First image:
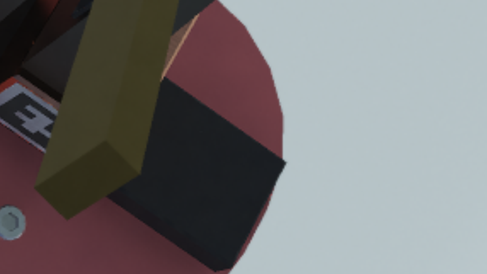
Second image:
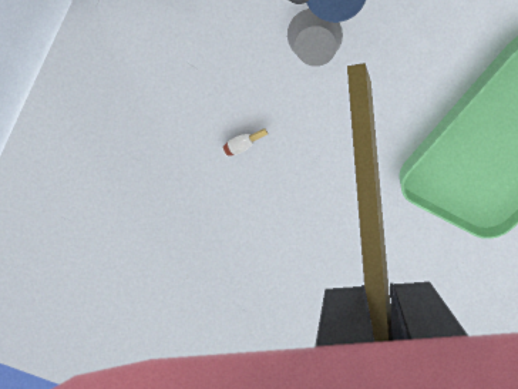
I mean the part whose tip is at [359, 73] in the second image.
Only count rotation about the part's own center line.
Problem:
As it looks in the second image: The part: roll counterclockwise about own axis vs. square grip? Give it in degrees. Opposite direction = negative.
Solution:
11
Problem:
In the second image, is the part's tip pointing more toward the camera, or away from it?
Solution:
away
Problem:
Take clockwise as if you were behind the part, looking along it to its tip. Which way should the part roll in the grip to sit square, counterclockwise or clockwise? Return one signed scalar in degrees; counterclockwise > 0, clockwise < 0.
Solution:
-11
